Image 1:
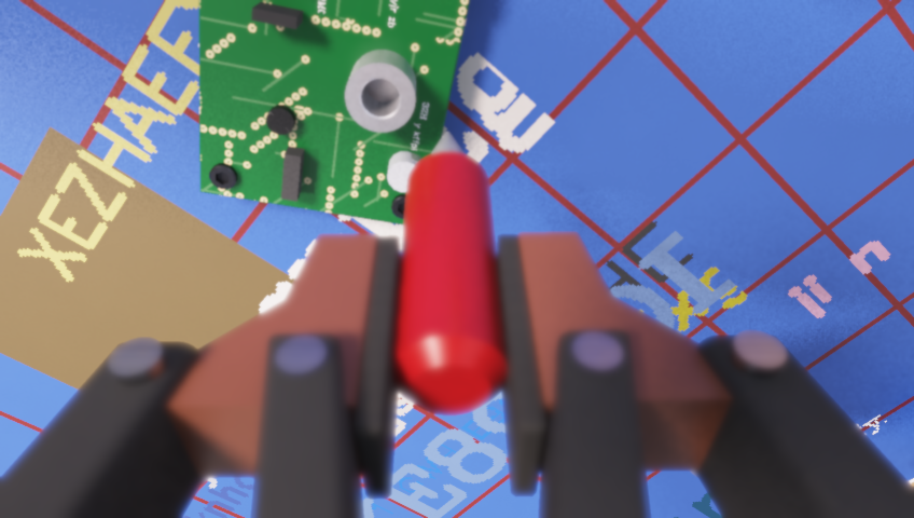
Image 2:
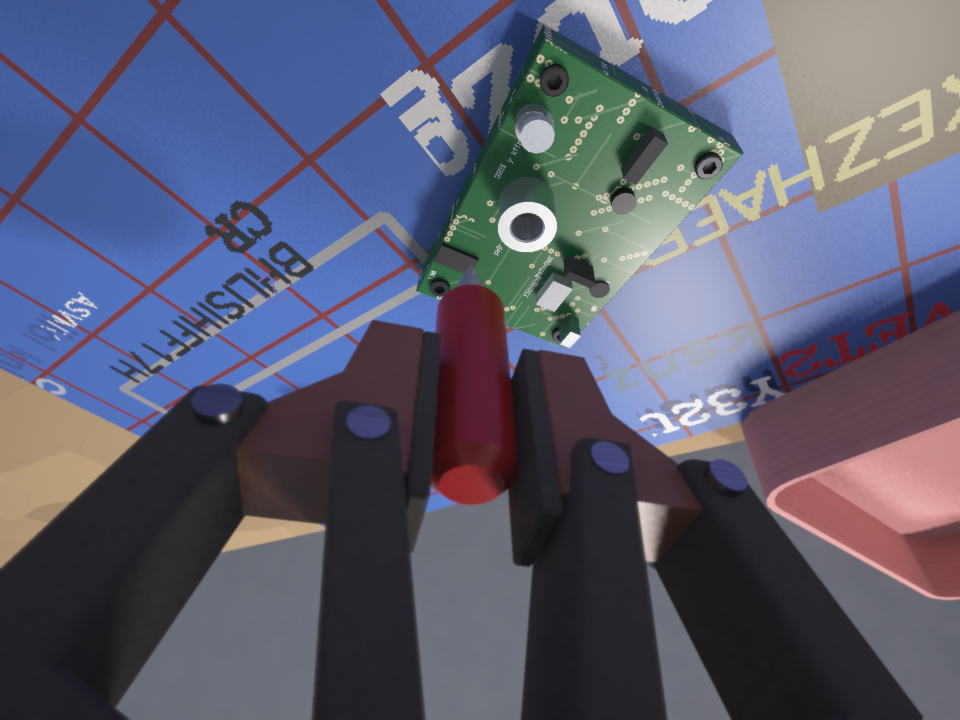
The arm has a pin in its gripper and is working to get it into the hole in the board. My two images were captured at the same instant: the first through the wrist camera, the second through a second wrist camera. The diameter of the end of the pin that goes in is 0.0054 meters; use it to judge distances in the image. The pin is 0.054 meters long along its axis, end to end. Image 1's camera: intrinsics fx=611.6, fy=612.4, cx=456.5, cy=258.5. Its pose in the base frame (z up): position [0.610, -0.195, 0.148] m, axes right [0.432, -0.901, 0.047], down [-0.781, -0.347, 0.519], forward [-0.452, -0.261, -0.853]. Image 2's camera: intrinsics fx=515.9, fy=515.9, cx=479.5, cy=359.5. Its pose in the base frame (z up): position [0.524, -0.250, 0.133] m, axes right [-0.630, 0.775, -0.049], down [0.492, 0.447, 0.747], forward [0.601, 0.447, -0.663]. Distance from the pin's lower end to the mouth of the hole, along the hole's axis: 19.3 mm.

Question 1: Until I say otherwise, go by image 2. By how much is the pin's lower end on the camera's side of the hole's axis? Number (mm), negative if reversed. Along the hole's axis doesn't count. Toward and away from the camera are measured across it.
+3.3

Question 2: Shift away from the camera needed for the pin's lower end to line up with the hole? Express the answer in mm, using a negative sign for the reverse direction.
+3.3

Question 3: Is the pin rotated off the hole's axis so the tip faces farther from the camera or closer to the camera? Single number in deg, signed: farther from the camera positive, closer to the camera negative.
+8.2

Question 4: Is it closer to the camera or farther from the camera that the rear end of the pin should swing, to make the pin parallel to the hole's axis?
Farther

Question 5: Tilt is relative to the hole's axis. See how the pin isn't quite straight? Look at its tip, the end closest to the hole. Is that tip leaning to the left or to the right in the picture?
Left

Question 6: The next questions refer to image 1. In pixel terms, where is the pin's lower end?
[447, 133]

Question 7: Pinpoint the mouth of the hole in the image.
[380, 98]

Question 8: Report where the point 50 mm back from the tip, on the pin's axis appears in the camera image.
[449, 362]

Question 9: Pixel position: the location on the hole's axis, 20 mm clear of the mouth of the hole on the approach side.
[373, 134]

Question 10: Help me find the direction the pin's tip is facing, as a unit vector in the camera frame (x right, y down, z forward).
[-0.02, -0.65, 0.76]

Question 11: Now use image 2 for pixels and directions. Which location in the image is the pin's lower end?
[470, 267]

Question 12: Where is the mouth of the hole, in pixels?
[527, 228]

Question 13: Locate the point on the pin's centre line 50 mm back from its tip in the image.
[471, 461]

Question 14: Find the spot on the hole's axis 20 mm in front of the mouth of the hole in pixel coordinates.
[528, 283]

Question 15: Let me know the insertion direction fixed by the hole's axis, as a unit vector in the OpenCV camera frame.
[0.05, -0.75, 0.66]

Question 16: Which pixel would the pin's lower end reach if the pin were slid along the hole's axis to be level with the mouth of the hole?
[475, 214]

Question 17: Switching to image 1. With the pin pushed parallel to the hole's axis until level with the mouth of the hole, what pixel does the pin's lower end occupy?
[444, 99]

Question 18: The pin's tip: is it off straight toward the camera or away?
Toward, by 9.0°.

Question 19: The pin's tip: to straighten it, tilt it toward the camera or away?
Away, by 9.0°.

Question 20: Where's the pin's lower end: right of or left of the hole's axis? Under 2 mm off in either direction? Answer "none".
Right
